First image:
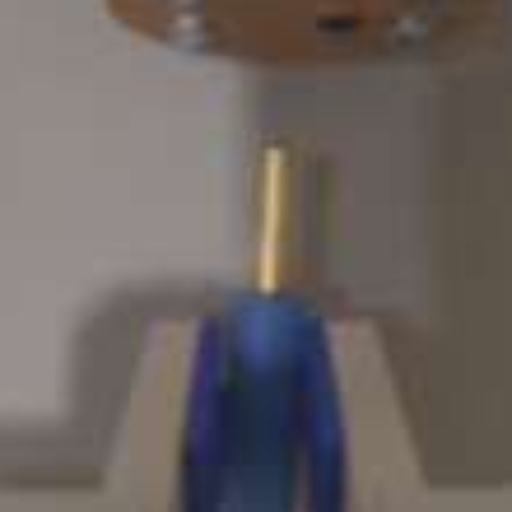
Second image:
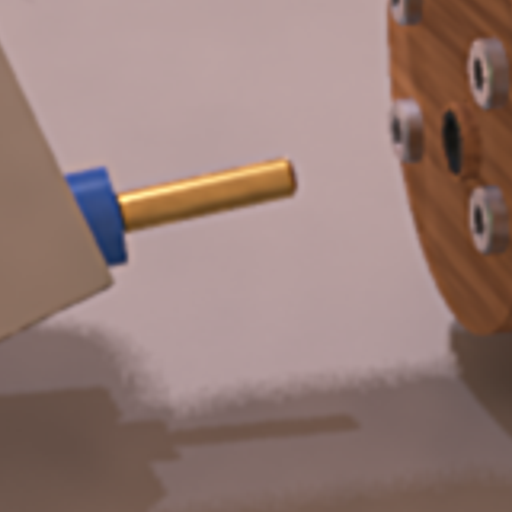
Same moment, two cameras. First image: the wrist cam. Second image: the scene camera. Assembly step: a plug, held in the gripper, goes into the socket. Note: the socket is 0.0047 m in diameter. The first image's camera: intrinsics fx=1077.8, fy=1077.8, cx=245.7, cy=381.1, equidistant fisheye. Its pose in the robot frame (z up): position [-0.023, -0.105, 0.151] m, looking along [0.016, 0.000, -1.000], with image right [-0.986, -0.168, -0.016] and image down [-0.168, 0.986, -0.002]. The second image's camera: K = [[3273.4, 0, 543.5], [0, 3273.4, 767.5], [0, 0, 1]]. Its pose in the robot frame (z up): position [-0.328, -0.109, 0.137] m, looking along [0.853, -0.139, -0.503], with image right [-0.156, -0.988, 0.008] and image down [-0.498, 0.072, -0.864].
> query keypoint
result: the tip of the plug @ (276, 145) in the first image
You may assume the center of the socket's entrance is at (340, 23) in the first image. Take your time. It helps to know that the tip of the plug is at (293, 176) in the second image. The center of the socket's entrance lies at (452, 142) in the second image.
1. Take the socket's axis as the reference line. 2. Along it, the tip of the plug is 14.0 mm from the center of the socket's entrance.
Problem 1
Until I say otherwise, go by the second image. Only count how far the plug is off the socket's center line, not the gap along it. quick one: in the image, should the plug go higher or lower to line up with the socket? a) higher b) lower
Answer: a
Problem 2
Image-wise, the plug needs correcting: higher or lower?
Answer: Higher
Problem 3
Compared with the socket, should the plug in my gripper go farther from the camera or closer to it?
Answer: It should go closer to the camera.
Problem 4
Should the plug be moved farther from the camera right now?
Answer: No
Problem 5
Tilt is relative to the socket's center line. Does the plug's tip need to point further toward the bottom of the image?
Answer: Yes
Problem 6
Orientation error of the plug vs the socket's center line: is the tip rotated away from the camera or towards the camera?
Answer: towards
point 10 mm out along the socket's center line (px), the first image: (343, 103)
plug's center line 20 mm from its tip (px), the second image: (95, 219)
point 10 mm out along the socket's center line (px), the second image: (354, 153)
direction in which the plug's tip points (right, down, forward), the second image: [0.96, -0.24, 0.17]
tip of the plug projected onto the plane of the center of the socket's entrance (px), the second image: (429, 161)
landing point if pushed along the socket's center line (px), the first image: (274, 35)
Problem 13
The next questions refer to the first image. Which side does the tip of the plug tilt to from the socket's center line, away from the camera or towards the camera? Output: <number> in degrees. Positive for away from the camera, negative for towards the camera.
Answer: -7
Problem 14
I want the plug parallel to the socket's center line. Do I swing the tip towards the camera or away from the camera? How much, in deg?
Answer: away, 7°
